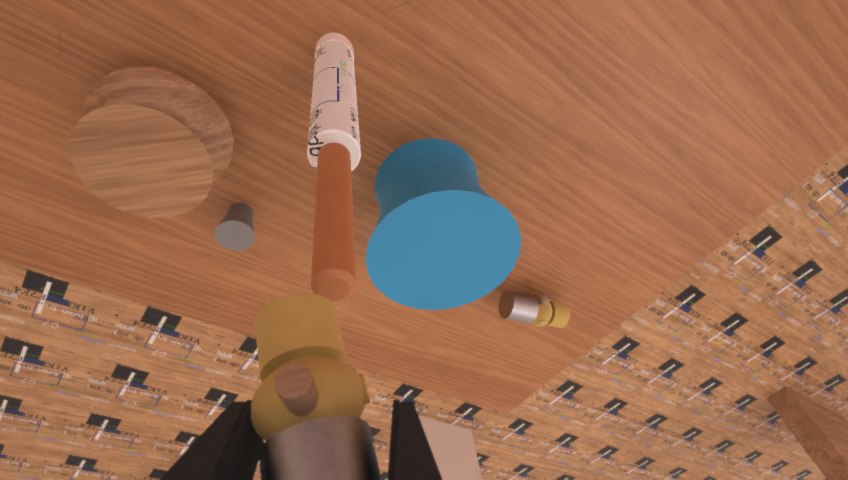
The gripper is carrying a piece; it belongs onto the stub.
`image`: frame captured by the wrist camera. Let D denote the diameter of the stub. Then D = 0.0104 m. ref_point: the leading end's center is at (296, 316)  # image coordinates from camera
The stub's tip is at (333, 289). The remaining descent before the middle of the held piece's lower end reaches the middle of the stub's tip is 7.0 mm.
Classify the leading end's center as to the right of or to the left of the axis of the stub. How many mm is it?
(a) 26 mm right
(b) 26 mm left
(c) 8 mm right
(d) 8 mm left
d
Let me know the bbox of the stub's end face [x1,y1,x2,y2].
[317, 278, 350, 301]
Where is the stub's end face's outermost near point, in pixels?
(334, 278)
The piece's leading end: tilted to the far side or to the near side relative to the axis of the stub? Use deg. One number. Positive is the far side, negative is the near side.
-8
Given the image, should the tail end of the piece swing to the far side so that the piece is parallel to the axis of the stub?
No
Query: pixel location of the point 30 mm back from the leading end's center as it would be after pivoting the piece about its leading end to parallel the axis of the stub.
(285, 447)
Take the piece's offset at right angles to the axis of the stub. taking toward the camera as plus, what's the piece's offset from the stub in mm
-1 mm
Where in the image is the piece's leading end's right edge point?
(335, 311)
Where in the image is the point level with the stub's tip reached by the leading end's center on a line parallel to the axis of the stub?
(298, 293)
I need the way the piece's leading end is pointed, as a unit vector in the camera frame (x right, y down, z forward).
[-0.29, -0.73, 0.62]
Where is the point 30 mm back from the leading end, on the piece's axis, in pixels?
(317, 453)
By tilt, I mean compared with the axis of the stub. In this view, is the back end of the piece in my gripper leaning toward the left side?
No
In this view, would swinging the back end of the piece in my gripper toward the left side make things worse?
No
